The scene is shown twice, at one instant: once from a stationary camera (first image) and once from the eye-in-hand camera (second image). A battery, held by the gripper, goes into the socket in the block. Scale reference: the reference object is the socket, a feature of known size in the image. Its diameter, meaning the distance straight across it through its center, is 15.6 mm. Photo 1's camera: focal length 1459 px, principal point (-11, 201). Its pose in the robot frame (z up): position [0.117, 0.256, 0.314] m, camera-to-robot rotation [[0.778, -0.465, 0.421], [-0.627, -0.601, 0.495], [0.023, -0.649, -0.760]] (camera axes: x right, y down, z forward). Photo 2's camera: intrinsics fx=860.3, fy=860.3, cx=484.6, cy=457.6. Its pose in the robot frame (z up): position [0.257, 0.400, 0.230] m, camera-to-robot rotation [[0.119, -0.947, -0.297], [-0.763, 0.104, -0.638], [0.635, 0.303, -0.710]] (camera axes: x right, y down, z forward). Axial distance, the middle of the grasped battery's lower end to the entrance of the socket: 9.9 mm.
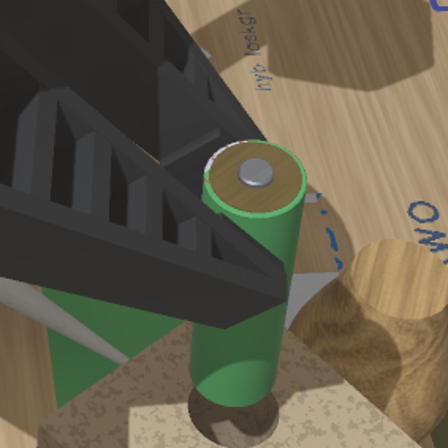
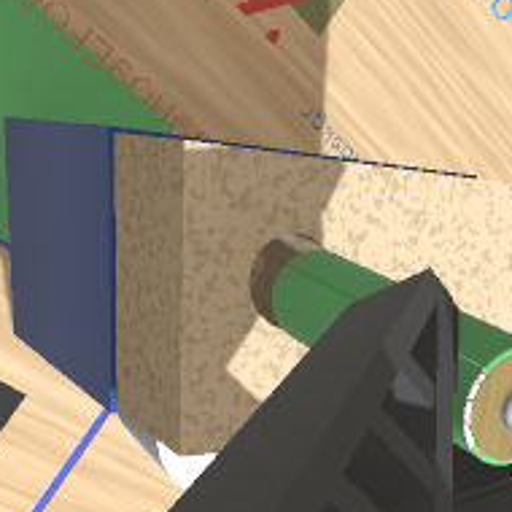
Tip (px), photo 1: (232, 371)
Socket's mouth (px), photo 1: (233, 408)
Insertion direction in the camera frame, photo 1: [-0.02, 0.65, 0.76]
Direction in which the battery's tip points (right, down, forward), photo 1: [0.06, 0.63, 0.77]
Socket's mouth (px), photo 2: (294, 282)
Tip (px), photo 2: (315, 296)
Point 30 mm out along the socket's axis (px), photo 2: (399, 317)
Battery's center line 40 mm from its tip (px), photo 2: (466, 379)
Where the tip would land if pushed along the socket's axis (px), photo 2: (284, 285)
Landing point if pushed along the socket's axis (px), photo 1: (223, 403)

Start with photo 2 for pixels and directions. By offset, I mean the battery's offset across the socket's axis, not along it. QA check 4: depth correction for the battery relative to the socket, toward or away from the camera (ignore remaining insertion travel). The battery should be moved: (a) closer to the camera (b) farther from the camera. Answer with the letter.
b
